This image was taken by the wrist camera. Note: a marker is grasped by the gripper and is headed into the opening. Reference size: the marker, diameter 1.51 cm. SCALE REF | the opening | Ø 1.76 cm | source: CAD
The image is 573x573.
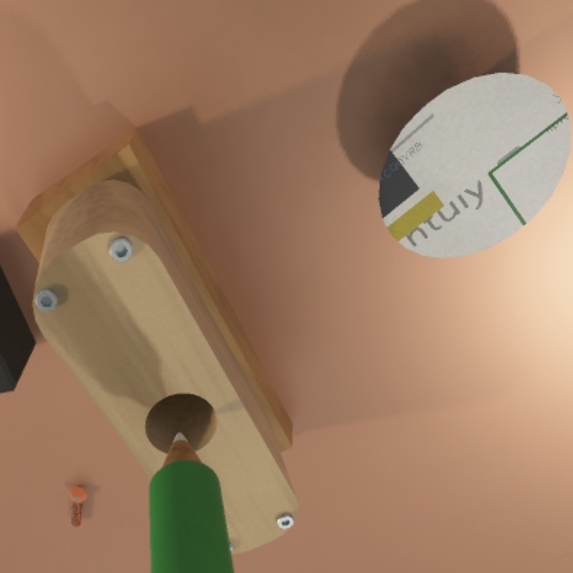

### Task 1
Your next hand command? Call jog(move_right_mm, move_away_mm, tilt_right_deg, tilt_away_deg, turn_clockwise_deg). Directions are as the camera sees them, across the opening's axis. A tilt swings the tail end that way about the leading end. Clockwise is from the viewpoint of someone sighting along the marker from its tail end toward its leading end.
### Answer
jog(0.7, 0.4, 2, 2, 0)
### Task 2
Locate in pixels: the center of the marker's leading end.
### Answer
(179, 435)
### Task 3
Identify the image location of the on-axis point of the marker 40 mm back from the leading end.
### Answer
(189, 546)
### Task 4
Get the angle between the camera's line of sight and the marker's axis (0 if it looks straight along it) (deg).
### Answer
32°
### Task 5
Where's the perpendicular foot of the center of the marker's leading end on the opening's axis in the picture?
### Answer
(182, 436)
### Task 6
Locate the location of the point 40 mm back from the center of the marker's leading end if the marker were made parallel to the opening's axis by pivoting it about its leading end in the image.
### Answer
(196, 550)
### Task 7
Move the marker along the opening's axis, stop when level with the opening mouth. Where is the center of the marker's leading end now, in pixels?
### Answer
(177, 424)
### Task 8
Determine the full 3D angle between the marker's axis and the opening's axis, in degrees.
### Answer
2°
